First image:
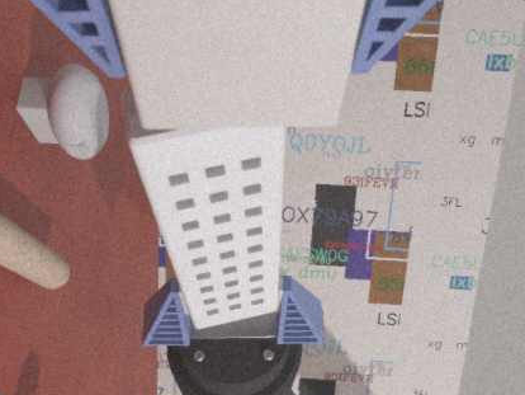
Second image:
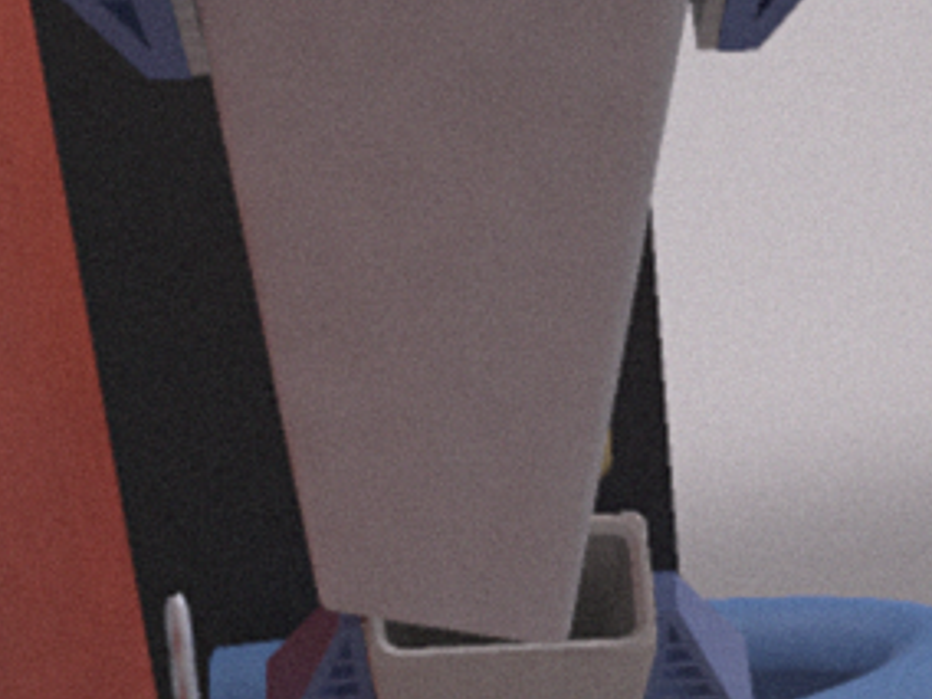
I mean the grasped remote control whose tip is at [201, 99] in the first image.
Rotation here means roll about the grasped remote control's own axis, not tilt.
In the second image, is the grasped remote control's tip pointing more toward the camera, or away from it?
away
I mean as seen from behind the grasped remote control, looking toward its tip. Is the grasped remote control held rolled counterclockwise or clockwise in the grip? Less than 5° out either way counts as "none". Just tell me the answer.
clockwise
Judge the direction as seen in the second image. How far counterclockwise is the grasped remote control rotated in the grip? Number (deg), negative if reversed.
-12
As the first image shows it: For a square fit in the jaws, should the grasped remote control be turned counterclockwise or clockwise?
clockwise
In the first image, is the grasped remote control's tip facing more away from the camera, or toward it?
toward
